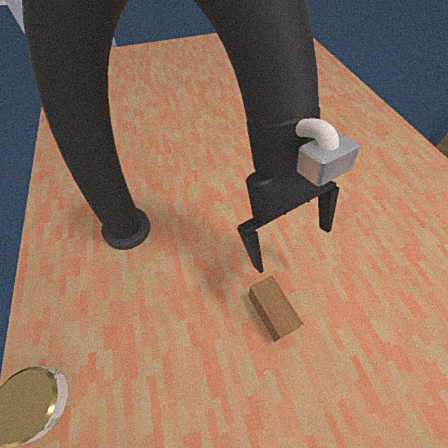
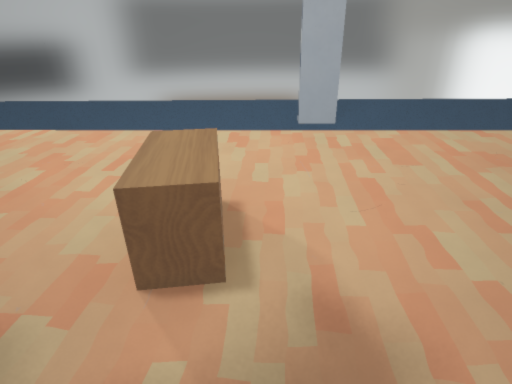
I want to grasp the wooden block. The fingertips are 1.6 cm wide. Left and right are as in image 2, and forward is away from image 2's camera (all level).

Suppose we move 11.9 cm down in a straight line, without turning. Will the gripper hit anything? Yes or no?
Yes
